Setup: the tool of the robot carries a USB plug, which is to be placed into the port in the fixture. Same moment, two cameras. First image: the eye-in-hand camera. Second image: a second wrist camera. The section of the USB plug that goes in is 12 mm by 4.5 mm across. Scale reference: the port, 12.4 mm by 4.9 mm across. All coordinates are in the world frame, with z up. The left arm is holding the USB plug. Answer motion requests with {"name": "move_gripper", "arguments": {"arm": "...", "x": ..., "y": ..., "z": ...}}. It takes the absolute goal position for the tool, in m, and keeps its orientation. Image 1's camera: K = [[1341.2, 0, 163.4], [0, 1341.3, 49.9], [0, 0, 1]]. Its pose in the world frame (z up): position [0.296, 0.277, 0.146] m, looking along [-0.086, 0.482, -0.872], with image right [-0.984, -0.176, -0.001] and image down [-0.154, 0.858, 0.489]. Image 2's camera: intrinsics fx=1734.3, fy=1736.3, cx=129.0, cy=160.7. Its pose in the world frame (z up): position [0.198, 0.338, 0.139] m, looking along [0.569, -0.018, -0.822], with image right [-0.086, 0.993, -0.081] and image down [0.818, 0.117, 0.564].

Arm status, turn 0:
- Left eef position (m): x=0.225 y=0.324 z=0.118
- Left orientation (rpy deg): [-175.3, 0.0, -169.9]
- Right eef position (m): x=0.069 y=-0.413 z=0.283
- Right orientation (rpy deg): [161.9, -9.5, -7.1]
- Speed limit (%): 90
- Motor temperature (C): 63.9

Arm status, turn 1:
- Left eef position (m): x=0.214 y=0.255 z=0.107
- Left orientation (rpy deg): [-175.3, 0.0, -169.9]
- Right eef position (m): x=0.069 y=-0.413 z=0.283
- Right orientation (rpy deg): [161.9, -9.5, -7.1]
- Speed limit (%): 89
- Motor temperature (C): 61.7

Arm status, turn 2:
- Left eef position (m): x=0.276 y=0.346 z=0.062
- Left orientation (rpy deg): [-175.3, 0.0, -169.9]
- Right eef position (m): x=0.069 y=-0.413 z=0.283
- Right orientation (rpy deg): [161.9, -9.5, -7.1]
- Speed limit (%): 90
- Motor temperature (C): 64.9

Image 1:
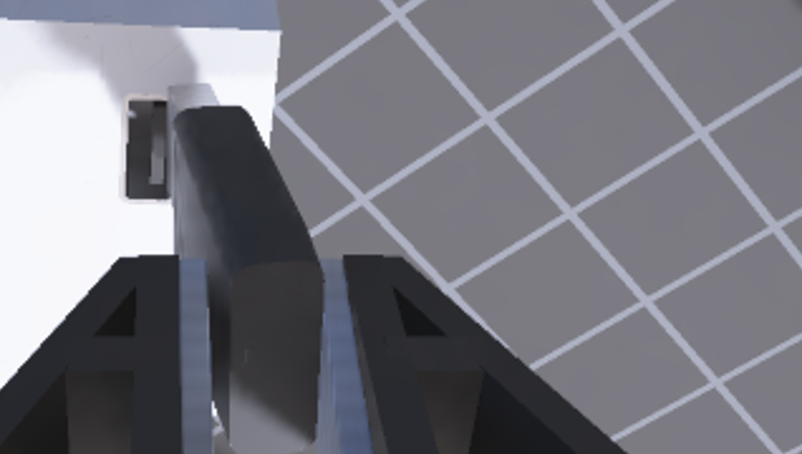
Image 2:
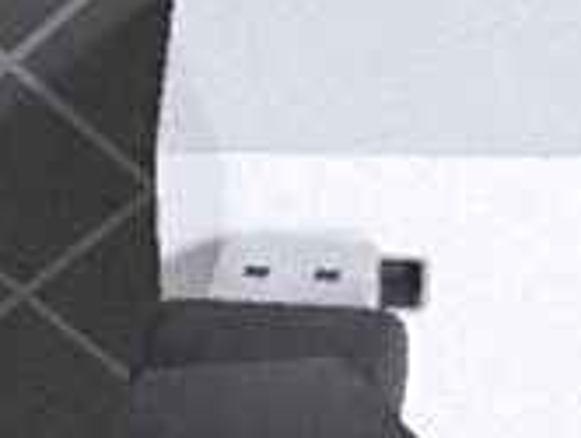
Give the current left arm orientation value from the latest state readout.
[-175.3, 0.0, -169.9]

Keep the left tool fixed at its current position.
{"name": "move_gripper", "arguments": {"arm": "left", "x": 0.276, "y": 0.346, "z": 0.062}}

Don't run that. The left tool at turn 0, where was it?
x=0.225 y=0.324 z=0.118
